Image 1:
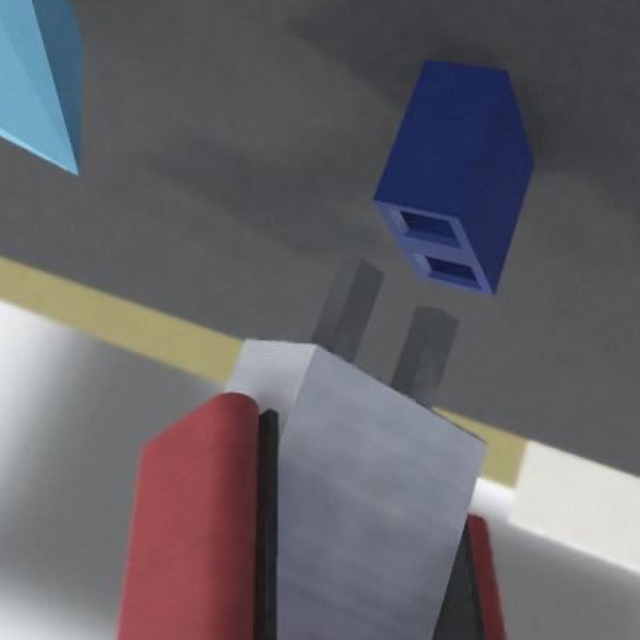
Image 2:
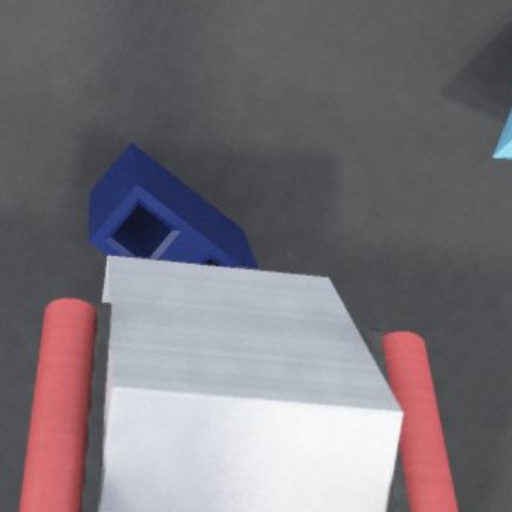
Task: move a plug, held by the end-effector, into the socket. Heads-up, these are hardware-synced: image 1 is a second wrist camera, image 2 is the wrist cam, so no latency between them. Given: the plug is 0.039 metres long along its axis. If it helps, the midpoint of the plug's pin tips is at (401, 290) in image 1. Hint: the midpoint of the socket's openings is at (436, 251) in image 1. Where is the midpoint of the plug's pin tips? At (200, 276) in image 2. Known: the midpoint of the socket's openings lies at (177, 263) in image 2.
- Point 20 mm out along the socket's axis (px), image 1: (380, 418)
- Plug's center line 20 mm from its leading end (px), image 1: (340, 465)
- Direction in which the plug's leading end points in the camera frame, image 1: [0.37, -0.84, 0.40]
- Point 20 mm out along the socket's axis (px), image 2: (193, 337)
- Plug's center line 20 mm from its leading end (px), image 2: (220, 358)
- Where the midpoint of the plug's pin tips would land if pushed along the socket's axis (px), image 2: (195, 257)
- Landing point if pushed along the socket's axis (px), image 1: (417, 242)
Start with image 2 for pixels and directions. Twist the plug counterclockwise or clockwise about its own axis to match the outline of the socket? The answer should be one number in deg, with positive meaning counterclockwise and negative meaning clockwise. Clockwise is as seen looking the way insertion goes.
-32
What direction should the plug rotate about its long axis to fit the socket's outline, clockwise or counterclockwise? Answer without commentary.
Clockwise
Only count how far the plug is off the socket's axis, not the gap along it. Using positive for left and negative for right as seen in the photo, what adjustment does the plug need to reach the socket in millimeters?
+2.4 mm
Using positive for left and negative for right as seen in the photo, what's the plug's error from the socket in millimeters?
-2.4 mm
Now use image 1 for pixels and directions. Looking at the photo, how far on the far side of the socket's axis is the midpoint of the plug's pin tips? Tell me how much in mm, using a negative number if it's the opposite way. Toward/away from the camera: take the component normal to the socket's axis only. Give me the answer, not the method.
-0.5
